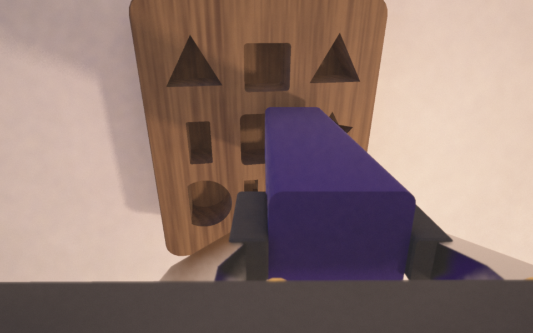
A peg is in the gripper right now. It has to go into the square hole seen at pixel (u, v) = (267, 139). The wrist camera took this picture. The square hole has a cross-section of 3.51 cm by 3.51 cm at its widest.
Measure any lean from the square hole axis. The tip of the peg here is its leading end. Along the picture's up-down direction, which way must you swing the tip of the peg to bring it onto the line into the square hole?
Upward
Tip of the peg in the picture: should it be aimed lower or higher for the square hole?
higher
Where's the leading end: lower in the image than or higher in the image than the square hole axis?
Higher
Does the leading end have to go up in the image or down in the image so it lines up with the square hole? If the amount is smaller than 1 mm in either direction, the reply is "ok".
Down
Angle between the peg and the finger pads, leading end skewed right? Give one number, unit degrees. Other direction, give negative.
0.0
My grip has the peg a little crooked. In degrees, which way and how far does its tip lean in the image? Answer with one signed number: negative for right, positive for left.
-9.5°
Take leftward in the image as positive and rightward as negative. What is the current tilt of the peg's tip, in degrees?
-9.5°
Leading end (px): (292, 134)
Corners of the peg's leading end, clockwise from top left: (264, 107), (321, 107), (318, 161), (264, 161)
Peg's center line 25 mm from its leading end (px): (296, 145)
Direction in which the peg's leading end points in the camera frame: [-0.01, -0.32, 0.95]
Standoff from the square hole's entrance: 0.010 m
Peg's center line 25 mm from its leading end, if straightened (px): (303, 149)
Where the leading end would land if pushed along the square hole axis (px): (288, 129)
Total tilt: 11.5°
